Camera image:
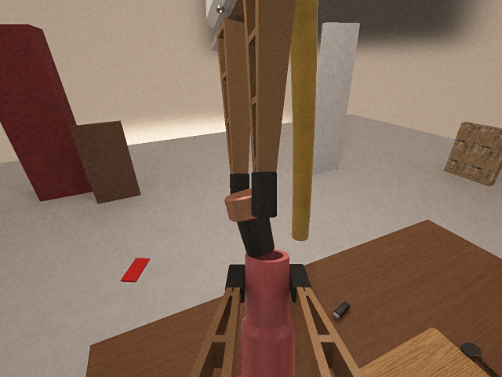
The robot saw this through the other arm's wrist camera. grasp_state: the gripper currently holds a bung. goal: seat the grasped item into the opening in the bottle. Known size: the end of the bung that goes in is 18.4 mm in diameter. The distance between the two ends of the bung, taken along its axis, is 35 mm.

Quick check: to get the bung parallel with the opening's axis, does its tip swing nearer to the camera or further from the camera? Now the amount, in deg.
Nearer, 7 degrees

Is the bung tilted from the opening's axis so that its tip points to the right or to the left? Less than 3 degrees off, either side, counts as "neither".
Right
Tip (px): (260, 250)
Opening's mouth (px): (266, 255)
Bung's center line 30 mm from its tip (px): (248, 200)
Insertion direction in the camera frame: [0.01, 1.00, 0.04]
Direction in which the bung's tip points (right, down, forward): [0.24, 0.96, 0.14]
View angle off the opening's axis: 73 degrees
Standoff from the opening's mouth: 2.2 mm
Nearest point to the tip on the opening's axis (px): (266, 251)
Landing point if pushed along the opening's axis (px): (260, 254)
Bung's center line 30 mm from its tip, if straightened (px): (260, 198)
